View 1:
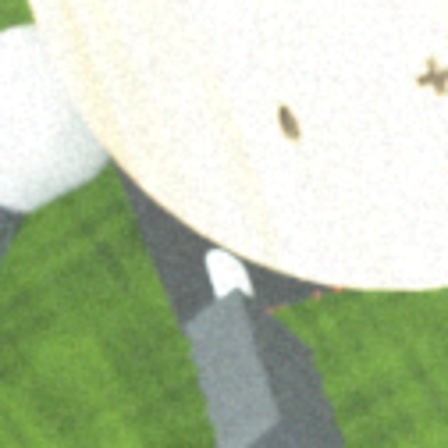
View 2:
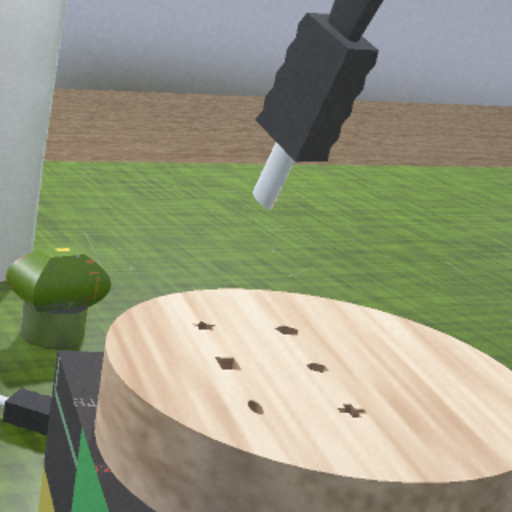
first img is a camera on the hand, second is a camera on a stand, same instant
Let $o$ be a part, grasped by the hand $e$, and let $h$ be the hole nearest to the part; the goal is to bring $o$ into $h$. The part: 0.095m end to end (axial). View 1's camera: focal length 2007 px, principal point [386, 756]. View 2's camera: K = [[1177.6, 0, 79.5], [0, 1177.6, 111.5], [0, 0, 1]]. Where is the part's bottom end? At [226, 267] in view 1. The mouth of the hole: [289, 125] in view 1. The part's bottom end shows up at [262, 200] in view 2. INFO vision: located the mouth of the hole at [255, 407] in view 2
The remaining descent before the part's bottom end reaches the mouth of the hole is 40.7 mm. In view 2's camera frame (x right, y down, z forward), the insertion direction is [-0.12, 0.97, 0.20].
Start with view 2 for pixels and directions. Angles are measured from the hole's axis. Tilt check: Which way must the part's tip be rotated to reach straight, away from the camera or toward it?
The tip must be rotated 14.8° toward the camera.

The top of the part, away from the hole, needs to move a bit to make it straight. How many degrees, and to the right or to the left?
14.5° to the left

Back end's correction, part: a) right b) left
b

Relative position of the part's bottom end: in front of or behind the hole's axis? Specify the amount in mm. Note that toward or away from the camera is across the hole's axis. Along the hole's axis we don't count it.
4 mm in front

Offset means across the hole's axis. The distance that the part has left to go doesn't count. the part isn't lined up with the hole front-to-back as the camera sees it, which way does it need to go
back, away from the camera

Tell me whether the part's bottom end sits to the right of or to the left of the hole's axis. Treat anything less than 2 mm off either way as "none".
Left

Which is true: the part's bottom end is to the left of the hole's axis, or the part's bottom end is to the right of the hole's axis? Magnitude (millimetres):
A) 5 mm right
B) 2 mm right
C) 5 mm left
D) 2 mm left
C

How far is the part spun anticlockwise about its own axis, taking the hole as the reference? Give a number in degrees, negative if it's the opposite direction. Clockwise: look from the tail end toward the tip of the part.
22.2

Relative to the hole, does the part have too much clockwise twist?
No.

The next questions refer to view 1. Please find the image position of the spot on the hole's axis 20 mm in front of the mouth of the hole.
[280, 173]

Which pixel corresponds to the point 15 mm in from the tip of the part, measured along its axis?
[252, 350]

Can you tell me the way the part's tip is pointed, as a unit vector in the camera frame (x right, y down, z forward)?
[-0.23, -0.72, 0.65]

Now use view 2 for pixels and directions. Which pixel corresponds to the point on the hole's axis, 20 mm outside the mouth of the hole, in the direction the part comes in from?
[271, 306]

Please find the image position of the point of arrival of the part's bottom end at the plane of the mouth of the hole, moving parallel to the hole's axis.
[229, 411]

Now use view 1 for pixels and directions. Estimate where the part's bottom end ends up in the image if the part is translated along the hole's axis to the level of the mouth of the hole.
[251, 157]

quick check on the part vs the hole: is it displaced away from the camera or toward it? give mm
away from the camera, 5 mm

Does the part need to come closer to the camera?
Yes.
